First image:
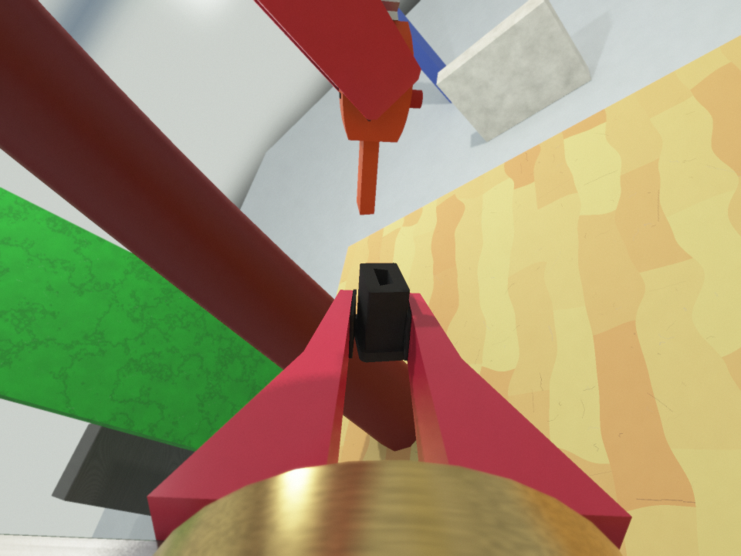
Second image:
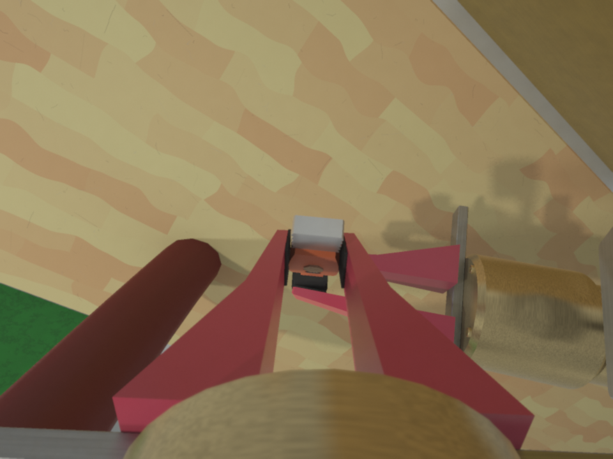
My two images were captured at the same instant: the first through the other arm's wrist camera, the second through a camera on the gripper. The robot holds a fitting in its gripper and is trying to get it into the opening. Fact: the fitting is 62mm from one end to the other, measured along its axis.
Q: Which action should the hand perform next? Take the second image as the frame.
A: Turn the fitting 3° anticlockwise, as seen from its tail end. Move the fitting 7 mm toward the top of the picture. Then guide it straight in.

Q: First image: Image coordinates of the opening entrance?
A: (383, 276)

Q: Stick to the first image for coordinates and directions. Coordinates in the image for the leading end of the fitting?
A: (365, 209)

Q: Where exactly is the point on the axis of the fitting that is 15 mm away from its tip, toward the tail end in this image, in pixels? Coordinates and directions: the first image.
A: (368, 157)

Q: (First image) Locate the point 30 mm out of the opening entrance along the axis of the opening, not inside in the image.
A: (391, 184)

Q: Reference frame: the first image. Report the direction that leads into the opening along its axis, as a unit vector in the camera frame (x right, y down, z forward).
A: [-0.06, 0.88, 0.47]

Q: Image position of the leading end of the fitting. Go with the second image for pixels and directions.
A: (312, 271)

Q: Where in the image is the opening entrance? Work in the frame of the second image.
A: (311, 269)

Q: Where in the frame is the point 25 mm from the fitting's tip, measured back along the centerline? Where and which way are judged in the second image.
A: (314, 257)

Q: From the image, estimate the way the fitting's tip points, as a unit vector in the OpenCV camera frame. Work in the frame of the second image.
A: [-0.02, 0.38, 0.93]

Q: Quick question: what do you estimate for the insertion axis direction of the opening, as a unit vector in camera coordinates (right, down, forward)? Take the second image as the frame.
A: [-0.02, 0.38, 0.93]

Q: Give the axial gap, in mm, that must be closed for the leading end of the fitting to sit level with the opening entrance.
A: 23 mm

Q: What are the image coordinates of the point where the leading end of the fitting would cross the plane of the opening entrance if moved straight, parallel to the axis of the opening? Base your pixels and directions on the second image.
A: (310, 281)

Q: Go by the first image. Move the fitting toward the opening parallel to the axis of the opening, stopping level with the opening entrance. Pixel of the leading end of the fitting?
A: (361, 277)

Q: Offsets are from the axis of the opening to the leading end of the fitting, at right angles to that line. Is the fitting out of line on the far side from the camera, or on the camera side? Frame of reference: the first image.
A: On the camera side, 2 mm.

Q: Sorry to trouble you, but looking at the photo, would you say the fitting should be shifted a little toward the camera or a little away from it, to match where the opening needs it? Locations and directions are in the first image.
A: away
